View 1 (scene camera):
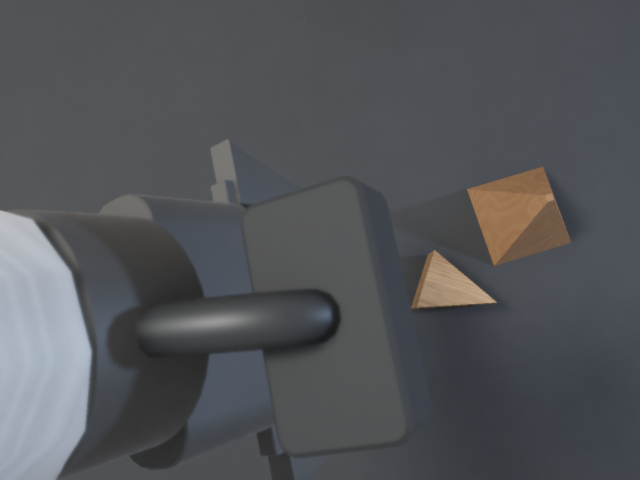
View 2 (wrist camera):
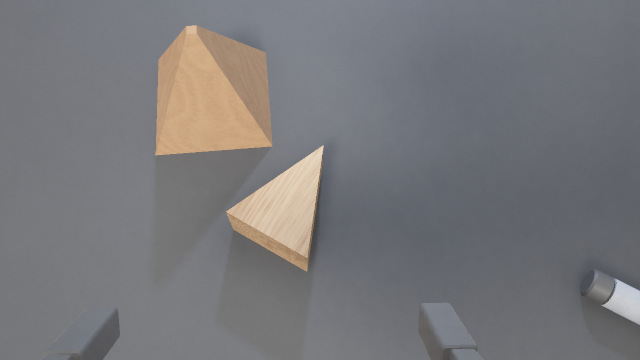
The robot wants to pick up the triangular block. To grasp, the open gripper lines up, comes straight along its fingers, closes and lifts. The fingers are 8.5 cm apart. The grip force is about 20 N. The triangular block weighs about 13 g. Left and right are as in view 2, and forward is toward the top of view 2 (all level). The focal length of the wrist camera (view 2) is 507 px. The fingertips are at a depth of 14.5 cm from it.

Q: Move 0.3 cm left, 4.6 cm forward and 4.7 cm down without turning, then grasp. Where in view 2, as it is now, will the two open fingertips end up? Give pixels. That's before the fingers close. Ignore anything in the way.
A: (169, 221) and (379, 219)

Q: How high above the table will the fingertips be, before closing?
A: 2.7 cm

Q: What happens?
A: A finger catches its edge, and pushes it aside.

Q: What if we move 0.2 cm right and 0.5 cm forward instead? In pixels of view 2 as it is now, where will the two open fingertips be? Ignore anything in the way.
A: (130, 303) and (424, 300)

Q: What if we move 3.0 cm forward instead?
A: (135, 220) and (410, 218)

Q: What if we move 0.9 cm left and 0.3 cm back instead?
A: (85, 333) and (387, 329)

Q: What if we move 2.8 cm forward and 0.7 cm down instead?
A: (141, 233) and (407, 231)

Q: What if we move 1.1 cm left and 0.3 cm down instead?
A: (83, 323) and (378, 319)
